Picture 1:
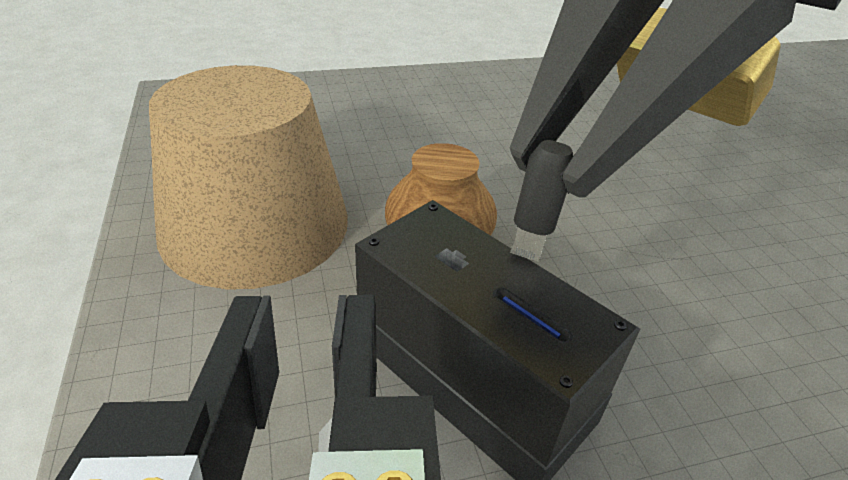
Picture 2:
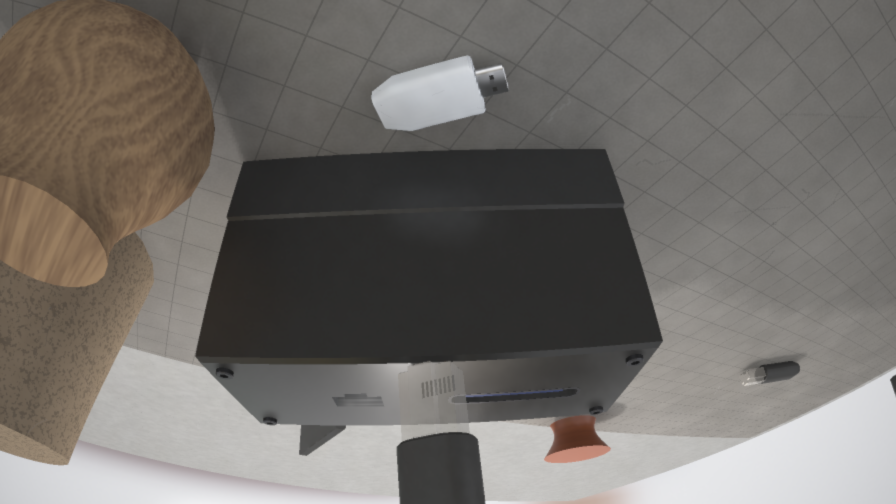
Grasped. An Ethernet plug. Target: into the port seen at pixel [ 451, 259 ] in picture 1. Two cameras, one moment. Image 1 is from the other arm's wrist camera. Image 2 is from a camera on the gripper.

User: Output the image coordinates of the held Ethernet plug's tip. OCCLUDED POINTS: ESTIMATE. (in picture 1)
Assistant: [525, 252]

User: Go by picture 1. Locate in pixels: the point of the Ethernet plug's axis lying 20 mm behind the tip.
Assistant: [536, 214]

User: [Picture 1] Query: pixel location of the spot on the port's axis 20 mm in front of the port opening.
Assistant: [456, 220]

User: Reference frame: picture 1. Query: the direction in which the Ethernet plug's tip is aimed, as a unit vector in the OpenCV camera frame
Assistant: [-0.09, 0.73, 0.67]

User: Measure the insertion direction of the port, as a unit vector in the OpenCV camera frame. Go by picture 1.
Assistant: [-0.05, 0.76, 0.65]

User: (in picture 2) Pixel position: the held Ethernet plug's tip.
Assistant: [430, 371]

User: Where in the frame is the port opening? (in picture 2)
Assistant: [358, 401]

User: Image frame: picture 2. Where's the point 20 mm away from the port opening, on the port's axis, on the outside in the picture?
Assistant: [356, 479]

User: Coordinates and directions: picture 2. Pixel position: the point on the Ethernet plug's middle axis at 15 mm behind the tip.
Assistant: [436, 441]

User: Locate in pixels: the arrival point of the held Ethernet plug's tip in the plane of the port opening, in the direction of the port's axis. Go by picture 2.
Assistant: [430, 362]

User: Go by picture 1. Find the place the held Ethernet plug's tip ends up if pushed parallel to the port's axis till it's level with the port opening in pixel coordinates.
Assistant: [525, 256]

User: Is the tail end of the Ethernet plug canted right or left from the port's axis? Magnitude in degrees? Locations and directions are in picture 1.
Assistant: 2° right

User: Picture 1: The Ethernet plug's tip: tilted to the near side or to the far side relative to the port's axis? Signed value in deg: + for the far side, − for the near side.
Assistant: 2

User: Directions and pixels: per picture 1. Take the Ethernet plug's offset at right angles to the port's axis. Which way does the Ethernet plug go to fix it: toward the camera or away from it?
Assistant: Toward the camera, 9.5 mm.

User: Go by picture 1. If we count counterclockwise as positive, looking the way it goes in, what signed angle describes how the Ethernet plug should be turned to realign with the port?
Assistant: -24°

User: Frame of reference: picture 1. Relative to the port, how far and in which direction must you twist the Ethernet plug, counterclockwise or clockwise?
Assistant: Twist it 24° clockwise.
